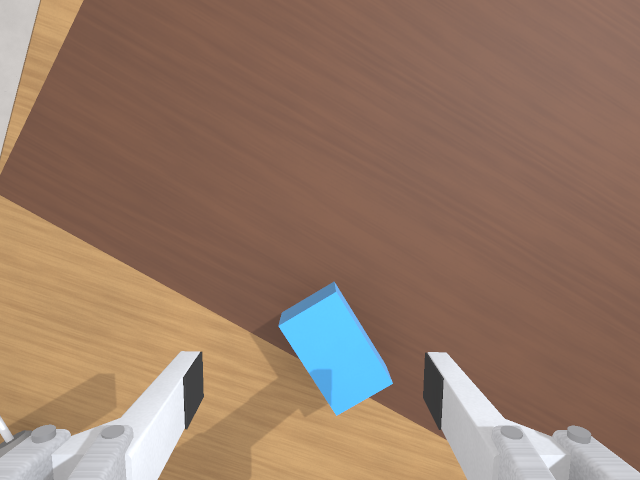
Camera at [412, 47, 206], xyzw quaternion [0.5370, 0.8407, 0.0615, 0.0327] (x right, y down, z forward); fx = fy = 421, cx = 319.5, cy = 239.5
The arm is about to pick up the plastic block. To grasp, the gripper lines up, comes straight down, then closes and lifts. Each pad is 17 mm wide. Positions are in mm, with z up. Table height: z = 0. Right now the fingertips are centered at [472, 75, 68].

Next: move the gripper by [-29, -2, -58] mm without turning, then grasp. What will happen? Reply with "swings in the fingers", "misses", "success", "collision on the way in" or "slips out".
misses

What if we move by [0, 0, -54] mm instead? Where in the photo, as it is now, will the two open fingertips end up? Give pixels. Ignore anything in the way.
[233, 322] and [394, 323]

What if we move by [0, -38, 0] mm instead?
[98, 329] and [323, 330]

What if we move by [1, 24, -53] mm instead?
[278, 345] and [439, 346]

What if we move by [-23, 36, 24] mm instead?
[328, 390] and [592, 391]

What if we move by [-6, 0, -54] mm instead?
[239, 310] and [400, 311]

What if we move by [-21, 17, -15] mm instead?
[277, 327] and [479, 328]

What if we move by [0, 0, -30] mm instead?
[222, 341] and [405, 342]
